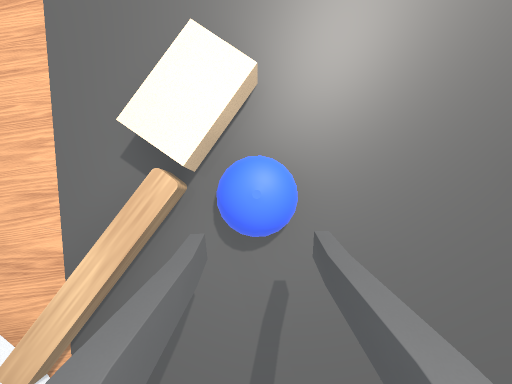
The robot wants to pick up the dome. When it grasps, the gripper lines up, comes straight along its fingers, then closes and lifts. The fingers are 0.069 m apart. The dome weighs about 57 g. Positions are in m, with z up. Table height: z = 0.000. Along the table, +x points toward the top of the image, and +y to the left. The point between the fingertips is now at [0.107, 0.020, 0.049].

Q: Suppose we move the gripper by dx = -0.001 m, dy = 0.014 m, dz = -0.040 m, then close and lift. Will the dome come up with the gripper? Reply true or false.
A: false
